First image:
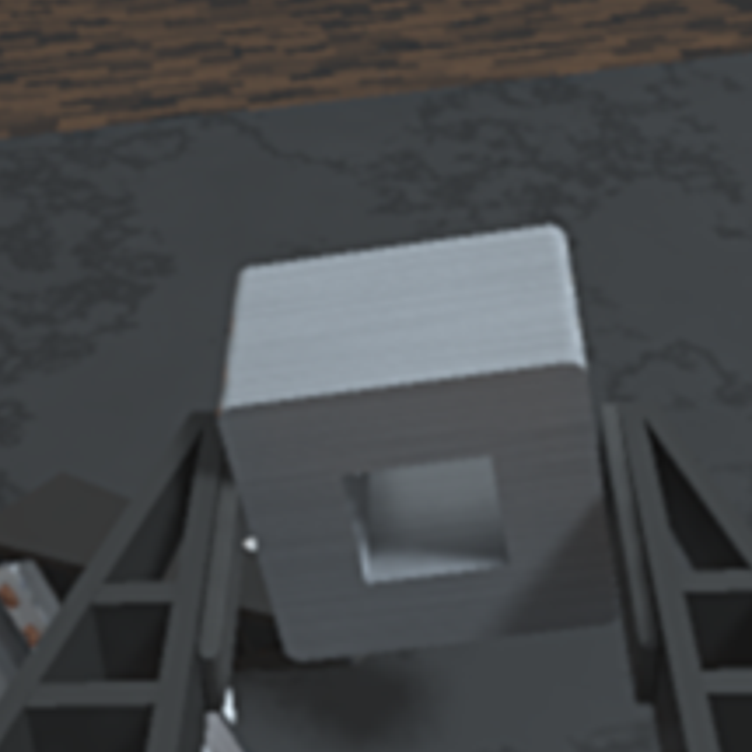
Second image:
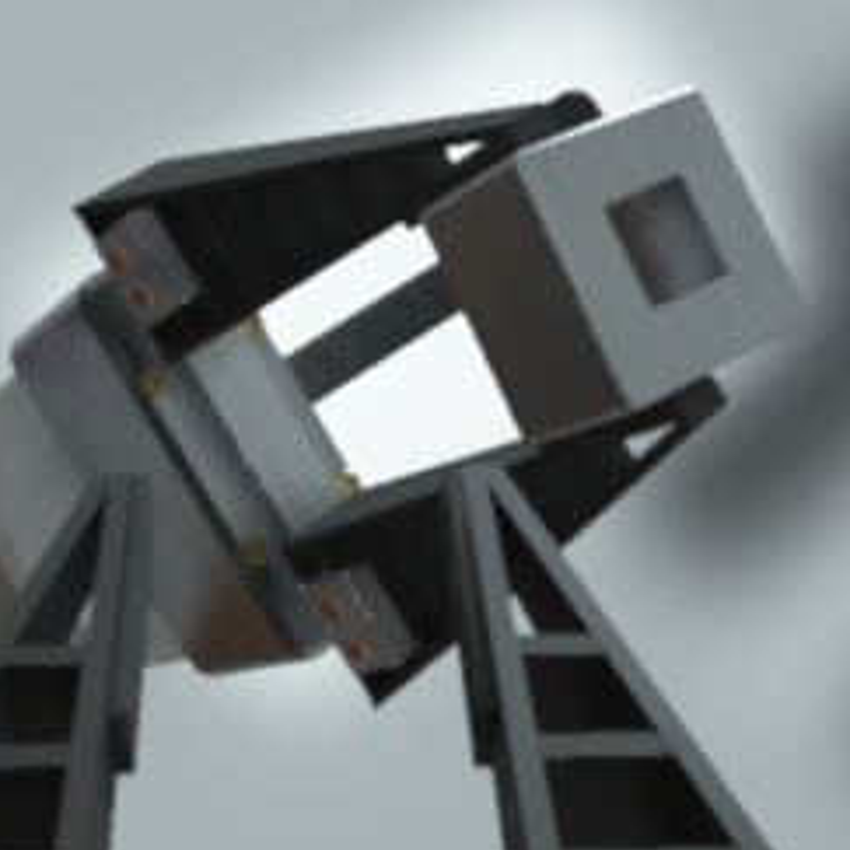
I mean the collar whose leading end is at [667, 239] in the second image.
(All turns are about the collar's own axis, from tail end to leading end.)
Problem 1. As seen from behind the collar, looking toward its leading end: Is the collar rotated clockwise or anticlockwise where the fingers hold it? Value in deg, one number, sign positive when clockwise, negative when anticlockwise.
-8
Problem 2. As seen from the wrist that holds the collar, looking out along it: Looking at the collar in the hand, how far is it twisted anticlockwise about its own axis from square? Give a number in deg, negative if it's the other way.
+8
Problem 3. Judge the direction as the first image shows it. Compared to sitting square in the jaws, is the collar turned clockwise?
No
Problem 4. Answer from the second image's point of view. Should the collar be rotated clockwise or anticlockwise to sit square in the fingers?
Anticlockwise
